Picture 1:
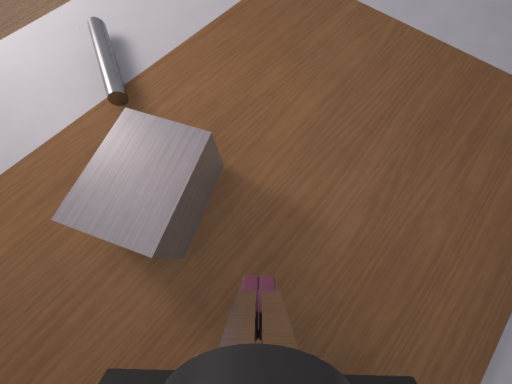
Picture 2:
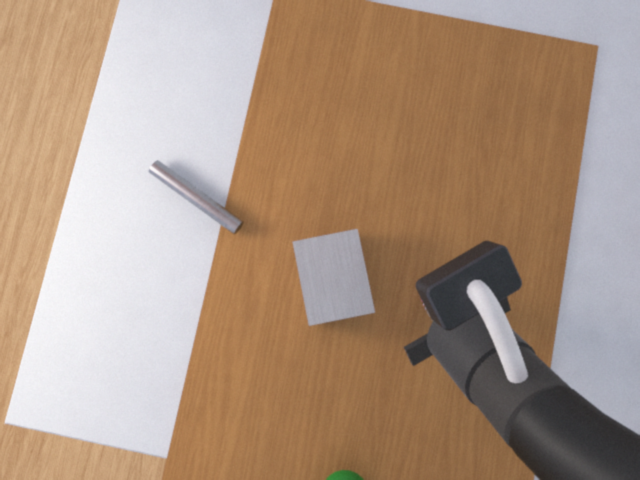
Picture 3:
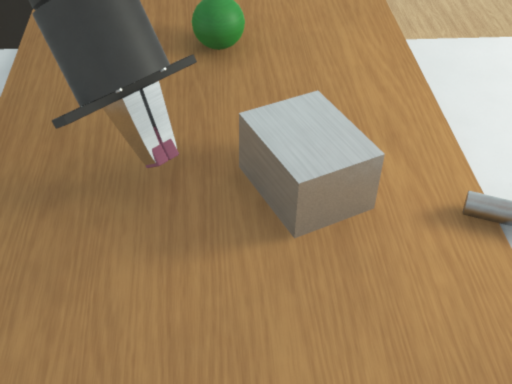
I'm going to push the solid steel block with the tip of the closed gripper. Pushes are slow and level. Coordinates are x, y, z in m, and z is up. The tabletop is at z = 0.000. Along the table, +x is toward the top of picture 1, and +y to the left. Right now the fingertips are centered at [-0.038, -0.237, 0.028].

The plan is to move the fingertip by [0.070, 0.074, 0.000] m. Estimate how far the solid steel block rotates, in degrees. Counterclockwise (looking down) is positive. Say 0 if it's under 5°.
0

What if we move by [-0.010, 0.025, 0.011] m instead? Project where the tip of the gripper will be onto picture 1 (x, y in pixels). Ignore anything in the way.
[210, 312]

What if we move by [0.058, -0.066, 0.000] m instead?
[357, 192]

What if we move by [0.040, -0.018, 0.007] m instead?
[288, 217]
